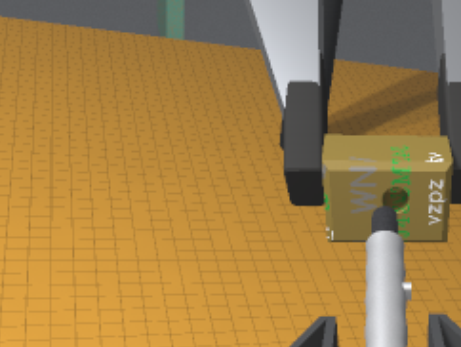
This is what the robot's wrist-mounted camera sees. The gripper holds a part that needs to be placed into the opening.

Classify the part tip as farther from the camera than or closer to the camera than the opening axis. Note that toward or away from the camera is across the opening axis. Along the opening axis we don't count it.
Closer
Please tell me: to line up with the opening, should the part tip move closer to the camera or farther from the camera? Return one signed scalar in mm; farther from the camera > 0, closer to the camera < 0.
2.5
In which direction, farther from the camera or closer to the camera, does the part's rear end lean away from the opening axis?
Farther
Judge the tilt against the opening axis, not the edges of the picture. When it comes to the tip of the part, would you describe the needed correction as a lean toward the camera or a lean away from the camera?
Away
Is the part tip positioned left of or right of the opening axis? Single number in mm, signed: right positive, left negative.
-2.7
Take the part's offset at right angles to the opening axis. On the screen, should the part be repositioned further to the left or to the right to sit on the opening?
It should be repositioned further to the right.
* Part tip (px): (384, 216)
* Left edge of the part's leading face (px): (371, 216)
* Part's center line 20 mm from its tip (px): (385, 278)
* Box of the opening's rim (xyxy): [382, 187, 409, 212]
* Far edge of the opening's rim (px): (396, 212)
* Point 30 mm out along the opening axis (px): (399, 270)
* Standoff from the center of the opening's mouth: 12.0 mm
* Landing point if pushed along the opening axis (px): (383, 190)
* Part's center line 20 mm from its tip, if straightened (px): (386, 266)
